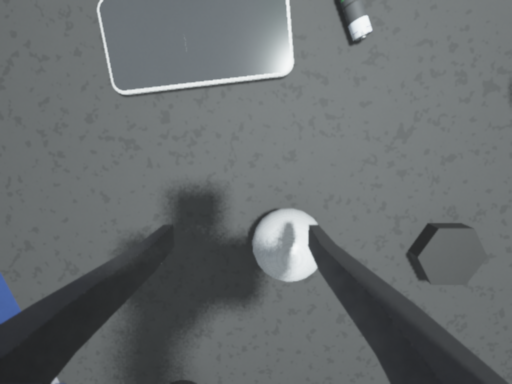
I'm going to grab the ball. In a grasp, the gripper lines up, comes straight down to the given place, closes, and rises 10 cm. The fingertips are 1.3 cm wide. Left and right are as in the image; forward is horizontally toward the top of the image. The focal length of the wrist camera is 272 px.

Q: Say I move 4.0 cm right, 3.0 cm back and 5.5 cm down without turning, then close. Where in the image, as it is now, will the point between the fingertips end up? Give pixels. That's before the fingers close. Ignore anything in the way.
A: (296, 247)

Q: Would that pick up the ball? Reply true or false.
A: true

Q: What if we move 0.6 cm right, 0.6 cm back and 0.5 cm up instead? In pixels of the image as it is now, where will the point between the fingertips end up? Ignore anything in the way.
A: (250, 248)

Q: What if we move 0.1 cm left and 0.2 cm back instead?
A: (239, 238)
